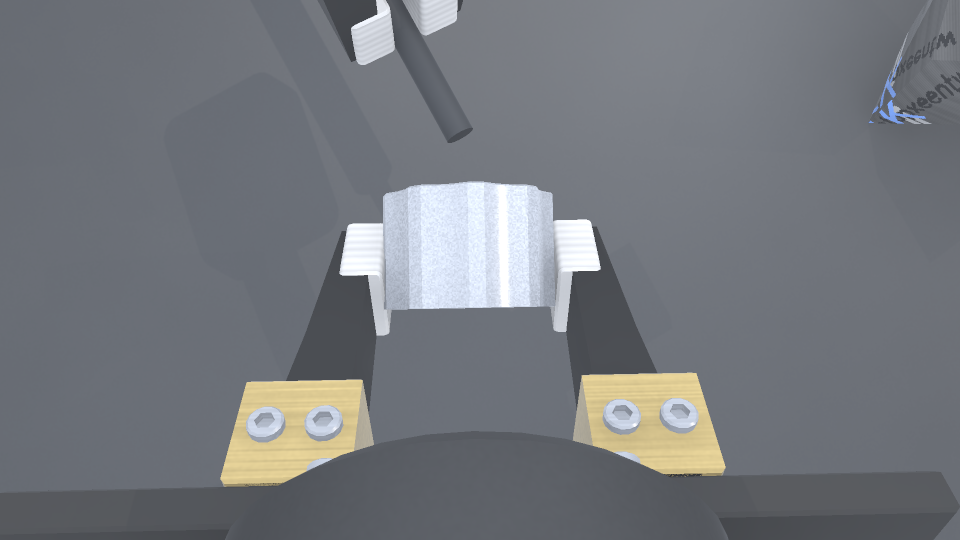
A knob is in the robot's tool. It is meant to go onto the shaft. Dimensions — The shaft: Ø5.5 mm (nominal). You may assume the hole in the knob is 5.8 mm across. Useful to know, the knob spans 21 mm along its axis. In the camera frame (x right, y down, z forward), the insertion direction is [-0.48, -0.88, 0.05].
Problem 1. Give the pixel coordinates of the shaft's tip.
(460, 135)
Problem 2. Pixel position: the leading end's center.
(467, 196)
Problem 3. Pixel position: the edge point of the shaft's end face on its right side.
(473, 128)
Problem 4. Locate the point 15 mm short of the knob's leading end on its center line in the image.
(469, 275)
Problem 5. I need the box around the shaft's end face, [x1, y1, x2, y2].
[447, 127, 472, 143]
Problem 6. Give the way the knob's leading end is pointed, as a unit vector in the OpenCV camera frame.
[-0.02, -1.00, 0.06]
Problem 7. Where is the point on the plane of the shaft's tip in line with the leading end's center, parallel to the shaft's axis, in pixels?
(441, 148)
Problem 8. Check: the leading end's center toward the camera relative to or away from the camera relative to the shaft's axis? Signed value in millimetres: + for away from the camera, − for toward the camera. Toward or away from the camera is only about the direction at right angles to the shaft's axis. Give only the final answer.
1.8
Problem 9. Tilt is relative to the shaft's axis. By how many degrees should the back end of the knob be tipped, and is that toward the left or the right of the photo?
27°, toward the right.
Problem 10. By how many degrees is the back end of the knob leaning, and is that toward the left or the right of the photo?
27°, toward the left.
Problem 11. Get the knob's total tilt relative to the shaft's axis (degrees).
27
